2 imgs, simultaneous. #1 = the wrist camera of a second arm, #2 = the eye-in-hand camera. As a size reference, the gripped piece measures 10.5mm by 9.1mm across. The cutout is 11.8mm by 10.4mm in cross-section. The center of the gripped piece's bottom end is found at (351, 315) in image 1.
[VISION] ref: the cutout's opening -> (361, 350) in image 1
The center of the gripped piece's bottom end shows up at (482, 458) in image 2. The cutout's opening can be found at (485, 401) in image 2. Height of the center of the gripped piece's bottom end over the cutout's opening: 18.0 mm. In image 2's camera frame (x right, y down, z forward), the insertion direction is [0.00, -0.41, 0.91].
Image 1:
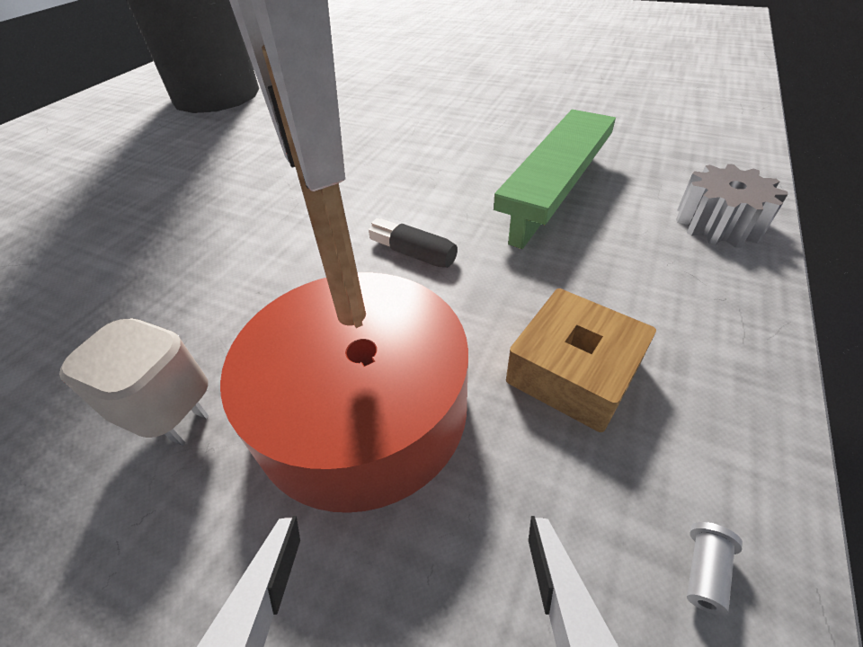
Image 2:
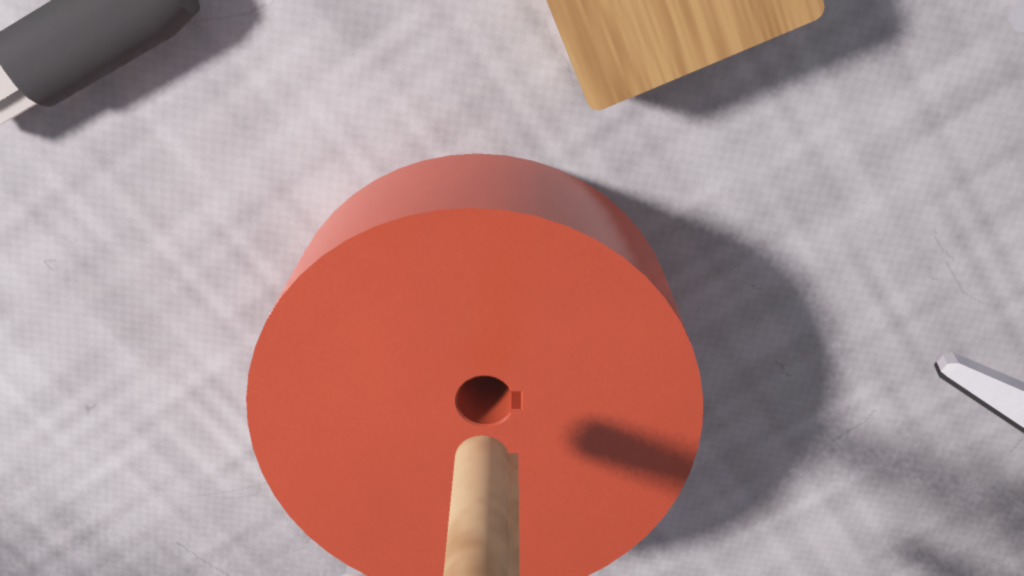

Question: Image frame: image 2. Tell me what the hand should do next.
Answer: It's lined up and straight, so push it straight in.
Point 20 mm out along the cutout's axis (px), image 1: (351, 310)
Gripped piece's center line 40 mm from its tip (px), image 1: (325, 206)
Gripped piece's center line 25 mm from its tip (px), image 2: (477, 560)
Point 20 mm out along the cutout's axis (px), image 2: (481, 464)
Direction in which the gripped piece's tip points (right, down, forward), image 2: [0.00, -0.41, 0.91]
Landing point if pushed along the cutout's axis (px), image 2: (485, 402)
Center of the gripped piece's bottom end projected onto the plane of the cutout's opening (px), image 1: (360, 351)
